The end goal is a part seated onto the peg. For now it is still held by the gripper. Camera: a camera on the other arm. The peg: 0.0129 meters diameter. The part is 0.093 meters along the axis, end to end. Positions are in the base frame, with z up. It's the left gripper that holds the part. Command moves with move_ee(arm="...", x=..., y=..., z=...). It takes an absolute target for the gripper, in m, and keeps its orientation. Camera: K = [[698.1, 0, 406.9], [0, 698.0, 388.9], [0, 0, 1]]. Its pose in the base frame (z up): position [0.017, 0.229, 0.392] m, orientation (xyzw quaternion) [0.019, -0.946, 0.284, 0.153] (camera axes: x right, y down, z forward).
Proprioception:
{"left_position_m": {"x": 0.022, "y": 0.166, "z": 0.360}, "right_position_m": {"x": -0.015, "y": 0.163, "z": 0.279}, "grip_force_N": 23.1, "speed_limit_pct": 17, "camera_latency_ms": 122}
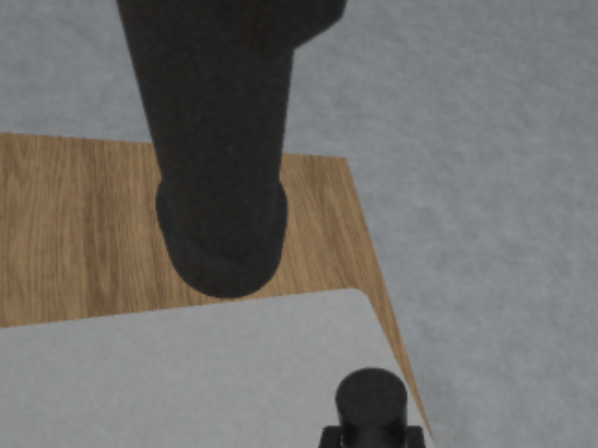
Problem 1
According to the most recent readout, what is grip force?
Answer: 23.1 N
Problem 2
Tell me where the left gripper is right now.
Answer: {"x": 0.022, "y": 0.166, "z": 0.360}
